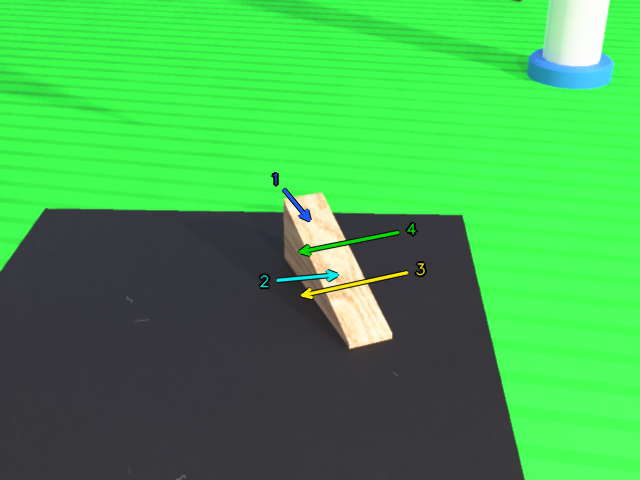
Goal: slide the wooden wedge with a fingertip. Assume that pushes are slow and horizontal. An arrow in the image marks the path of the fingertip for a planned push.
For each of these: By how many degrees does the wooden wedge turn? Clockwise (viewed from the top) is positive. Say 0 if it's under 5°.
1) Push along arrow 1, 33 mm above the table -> 0
